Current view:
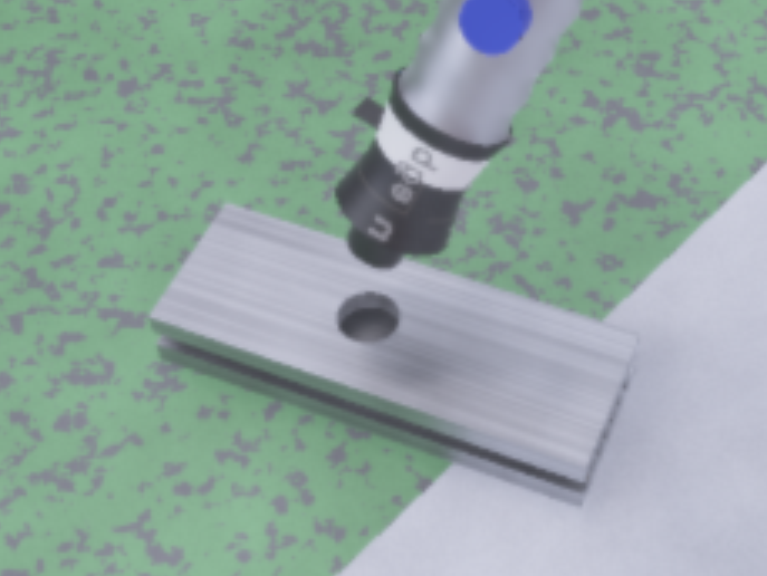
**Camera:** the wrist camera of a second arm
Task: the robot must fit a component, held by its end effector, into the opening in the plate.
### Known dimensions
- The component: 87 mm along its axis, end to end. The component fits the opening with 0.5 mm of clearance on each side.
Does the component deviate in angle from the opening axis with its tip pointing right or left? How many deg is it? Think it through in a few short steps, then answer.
Tip at (372, 250)
30 mm back along its center line: (459, 95)
If it were straight, that would be at (362, 109)
The difference has a component of 99.9 px right
At about 7.16 px/mm, that's 99.9 / 7.16 = 14.0 mm
Its back end leans asin(14.0 / 30) = 28° that way, so its tip points left
Final answer: 28° left
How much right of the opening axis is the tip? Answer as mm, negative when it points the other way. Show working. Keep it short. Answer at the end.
Tip at (372, 250), opening at (368, 317)
Gap along the axis ≈ 16.3 mm
Pushed straight in, it lands at (377, 314)
Its miss has a component of 9.0 px right
Scale that way ≈ 6.19 px/mm
Offset = 9.0 / 6.19 = 1.5 mm
Final answer: 1.5
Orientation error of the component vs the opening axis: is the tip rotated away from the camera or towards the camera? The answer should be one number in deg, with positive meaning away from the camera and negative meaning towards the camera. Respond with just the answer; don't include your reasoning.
-12
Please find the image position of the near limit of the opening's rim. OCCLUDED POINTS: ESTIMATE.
(370, 342)
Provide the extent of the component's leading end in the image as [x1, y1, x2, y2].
[346, 230, 398, 269]
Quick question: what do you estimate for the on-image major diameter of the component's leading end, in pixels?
58
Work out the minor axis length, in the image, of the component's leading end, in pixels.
31
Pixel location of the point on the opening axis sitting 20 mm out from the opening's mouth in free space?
(361, 236)
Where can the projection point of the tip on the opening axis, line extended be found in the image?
(363, 252)
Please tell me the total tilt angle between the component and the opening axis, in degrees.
30
